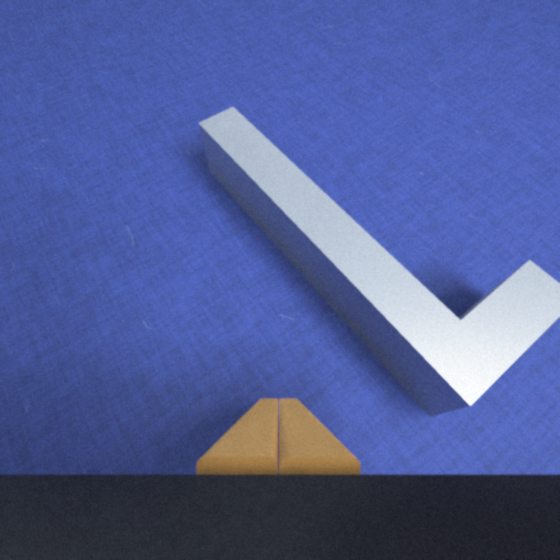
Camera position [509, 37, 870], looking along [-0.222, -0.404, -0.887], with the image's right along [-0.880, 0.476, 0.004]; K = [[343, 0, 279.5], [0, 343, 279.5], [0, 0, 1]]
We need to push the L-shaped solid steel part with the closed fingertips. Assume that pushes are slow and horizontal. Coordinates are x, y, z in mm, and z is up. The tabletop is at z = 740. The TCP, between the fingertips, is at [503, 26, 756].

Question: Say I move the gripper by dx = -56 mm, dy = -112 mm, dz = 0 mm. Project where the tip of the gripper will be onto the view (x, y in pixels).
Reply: [270, 134]

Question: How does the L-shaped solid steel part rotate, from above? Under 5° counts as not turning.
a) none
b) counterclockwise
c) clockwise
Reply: c

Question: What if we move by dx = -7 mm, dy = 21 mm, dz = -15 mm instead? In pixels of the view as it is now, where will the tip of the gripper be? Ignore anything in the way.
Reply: [328, 467]

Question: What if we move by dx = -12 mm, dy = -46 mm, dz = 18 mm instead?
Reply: [244, 255]

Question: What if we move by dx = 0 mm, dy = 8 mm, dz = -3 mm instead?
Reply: [290, 437]
